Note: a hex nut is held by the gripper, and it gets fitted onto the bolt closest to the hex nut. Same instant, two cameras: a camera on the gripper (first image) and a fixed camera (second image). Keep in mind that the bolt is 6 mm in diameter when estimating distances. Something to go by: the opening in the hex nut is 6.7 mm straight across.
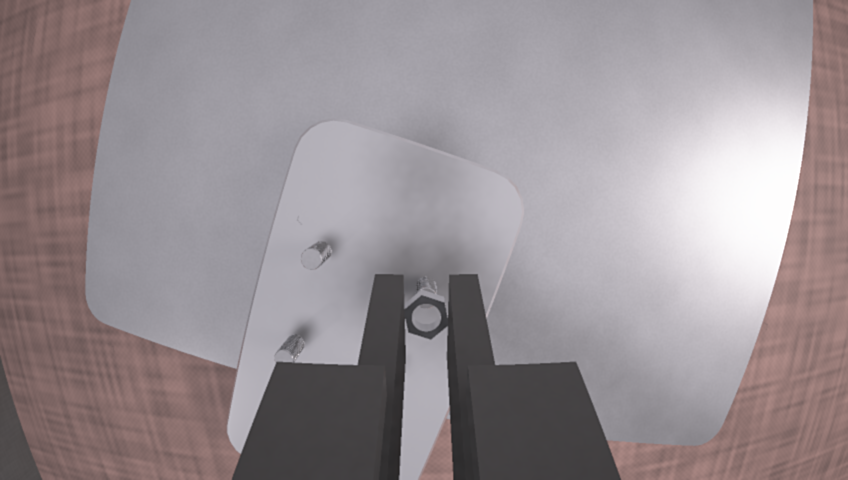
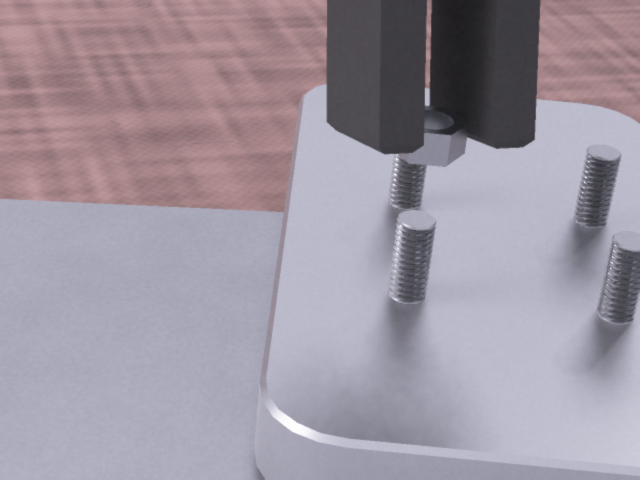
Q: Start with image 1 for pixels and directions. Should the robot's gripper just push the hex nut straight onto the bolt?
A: Yes. It's lined up and straight, so guide it straight on.
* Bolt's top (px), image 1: [426, 298]
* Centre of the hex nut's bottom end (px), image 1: [426, 311]
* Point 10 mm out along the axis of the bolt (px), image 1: [426, 309]
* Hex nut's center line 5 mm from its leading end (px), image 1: [426, 317]
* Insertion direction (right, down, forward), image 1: [0.00, -0.14, 0.99]
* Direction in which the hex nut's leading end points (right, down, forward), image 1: [0.00, -0.14, 0.99]
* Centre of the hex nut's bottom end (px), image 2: [426, 151]
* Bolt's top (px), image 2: [417, 218]
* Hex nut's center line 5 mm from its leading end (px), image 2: [430, 120]
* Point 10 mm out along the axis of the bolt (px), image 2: [425, 158]
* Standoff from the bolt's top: 11.0 mm
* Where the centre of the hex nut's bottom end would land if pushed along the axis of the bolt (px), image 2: [416, 218]
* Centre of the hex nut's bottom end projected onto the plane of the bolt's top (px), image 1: [426, 298]
